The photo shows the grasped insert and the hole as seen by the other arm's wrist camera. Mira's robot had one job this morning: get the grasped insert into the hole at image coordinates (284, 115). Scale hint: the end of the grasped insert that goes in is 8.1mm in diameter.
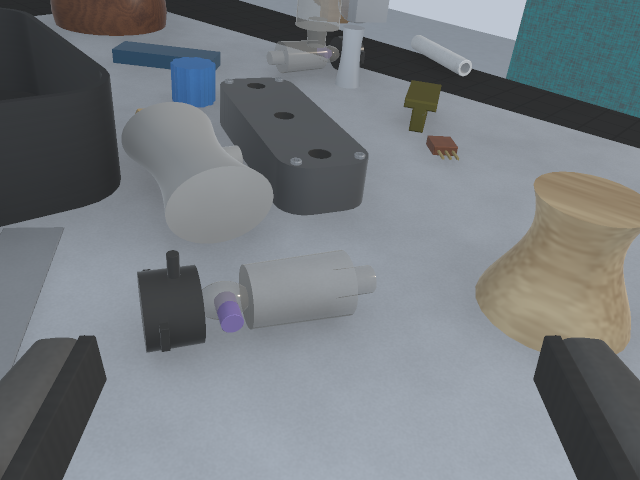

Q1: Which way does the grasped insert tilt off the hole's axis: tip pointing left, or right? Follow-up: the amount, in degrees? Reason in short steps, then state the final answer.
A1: Tip at (315, 45)
10 mm back along its center line: (317, 21)
If it were straight, that would be at (317, 21)
The difference has a component of 0.0 px left
At about 2.36 px/mm, that's 0.0 / 2.36 = 0.0 mm
Its top leans asin(0.0 / 10) = 0° that way
Final answer: 0°

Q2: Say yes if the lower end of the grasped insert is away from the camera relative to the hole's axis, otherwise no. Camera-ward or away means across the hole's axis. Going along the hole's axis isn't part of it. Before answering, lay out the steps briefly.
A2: Tip at (315, 45), hole at (284, 115)
Gap along the axis ≈ 24.9 mm
Pushed straight in, it lands at (311, 101)
Its miss has a component of 16.3 px away from the camera
Scale that way ≈ 0.78 px/mm
Offset = 16.3 / 0.78 = 20.9 mm
Final answer: Yes

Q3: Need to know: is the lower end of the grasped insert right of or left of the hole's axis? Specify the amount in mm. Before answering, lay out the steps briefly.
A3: Tip at (315, 45), hole at (284, 115)
Gap along the axis ≈ 24.9 mm
Pushed straight in, it lands at (311, 101)
Its miss has a component of 26.1 px right
Scale that way ≈ 2.27 px/mm
Offset = 26.1 / 2.27 = 11.5 mm
Final answer: Right, 11.5 mm
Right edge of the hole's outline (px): (294, 116)
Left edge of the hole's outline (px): (274, 114)
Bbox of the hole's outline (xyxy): [274, 111, 294, 119]
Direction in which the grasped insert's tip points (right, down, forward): [-0.09, 0.84, 0.54]
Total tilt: 0°
